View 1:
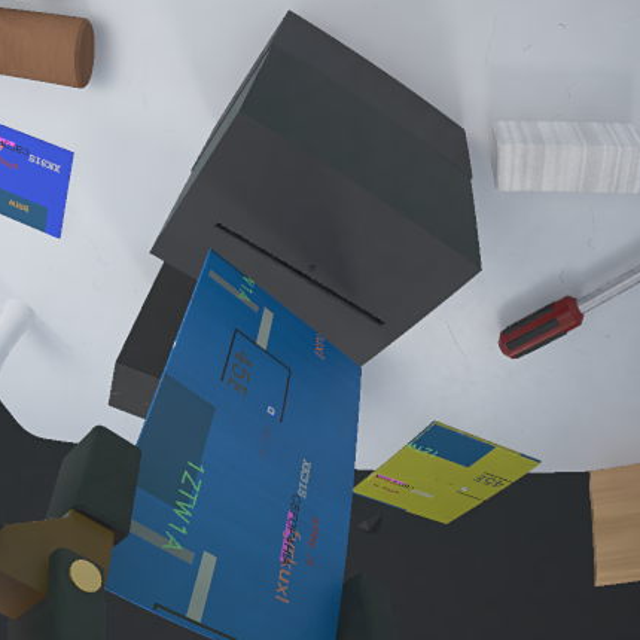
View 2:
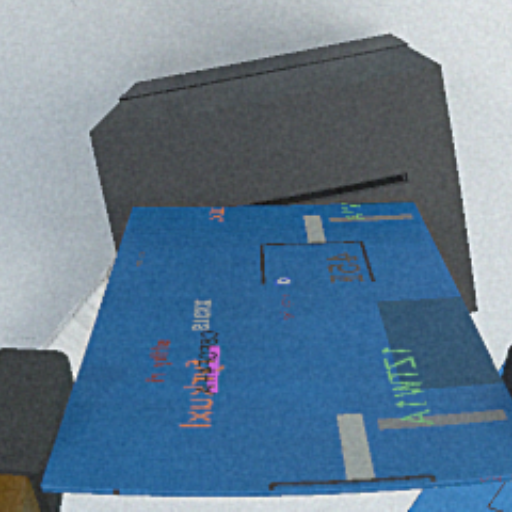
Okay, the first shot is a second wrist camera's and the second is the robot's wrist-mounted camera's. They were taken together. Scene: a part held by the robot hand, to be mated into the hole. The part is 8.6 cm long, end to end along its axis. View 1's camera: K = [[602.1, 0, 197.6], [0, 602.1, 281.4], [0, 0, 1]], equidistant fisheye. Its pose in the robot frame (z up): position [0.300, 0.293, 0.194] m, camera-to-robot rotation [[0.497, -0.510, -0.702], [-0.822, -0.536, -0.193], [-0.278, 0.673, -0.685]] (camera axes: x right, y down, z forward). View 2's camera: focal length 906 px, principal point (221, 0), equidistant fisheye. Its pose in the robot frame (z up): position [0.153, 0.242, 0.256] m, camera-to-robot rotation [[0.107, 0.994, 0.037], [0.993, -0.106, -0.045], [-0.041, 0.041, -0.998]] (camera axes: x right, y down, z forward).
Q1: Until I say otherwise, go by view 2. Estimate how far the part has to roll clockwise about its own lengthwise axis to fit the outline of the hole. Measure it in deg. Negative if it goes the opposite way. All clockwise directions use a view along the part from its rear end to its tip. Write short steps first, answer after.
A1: Across its tip, its midline runs from (140, 208) to (406, 203)
Matched to the hole, that would run from (143, 230) to (405, 181)
So it's rolled about 10° clockwise
=> -10

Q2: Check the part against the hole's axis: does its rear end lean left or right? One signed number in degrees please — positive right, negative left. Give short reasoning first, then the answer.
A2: Tip at (273, 207)
50 mm back along its center line: (284, 333)
If it were straight, that would be at (279, 302)
The difference has a component of 5.9 px right
At about 7.22 px/mm, that's 5.9 / 7.22 = 0.8 mm
Its rear end leans asin(0.8 / 50) = 1° that way, so its tip points left
=> 1

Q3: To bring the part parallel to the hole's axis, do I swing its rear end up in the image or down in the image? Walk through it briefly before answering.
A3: Tip at (273, 207)
50 mm back along its center line: (284, 333)
If it were straight, that would be at (279, 302)
The difference has a component of 31.5 px down in the image
At about 6.54 px/mm, that's 31.5 / 6.54 = 4.8 mm
Its rear end leans asin(4.8 / 50) = 6° that way, so its tip points up in the image
=> Up

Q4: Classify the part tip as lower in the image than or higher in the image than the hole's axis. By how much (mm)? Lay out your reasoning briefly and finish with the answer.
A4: Tip at (273, 207), hole at (274, 203)
Gap along the axis ≈ 11.8 mm
Pushed straight in, it lands at (272, 192)
Its miss has a component of 11.6 px up in the image
Scale that way ≈ 4.71 px/mm
Offset = 11.6 / 4.71 = 2.5 mm
=> Higher, 2.5 mm
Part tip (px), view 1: (290, 312)
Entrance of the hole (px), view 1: (303, 276)
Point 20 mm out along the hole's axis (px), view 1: (290, 331)
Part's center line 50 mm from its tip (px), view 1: (259, 474)
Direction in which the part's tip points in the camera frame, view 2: [0.02, -0.14, 0.99]
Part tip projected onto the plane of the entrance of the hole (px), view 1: (298, 281)
